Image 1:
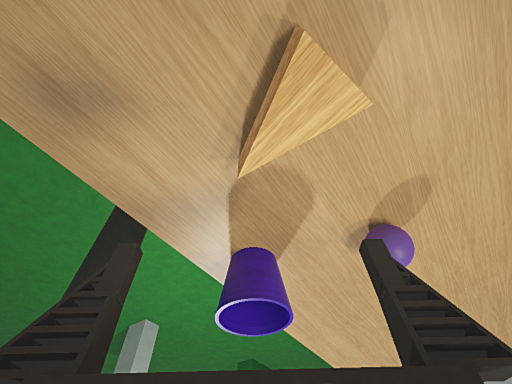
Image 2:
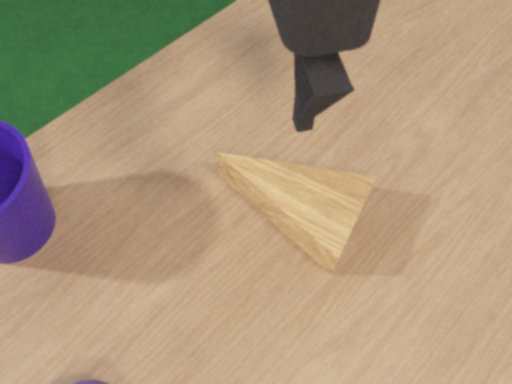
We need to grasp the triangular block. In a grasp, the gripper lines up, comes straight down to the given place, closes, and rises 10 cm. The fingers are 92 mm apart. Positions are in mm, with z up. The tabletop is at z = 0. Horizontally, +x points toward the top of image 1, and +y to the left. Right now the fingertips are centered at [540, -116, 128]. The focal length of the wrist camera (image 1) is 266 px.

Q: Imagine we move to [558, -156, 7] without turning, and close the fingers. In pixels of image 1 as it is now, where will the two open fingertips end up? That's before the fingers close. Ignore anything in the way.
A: [242, 100] and [367, 99]

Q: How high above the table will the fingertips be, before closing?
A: 7 mm

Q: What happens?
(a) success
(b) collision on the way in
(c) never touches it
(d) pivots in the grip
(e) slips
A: a

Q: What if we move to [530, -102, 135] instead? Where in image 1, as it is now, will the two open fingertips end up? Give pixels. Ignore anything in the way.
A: [110, 276] and [327, 273]

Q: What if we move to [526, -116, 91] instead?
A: [168, 212] and [332, 210]

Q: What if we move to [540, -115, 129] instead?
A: [139, 250] and [359, 246]

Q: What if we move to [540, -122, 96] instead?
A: [174, 198] and [352, 196]

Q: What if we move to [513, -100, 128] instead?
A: [122, 284] and [313, 281]

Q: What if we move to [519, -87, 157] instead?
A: [56, 344] and [297, 339]

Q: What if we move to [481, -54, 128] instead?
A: [57, 318] and [224, 315]

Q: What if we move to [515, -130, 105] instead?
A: [192, 244] and [360, 241]
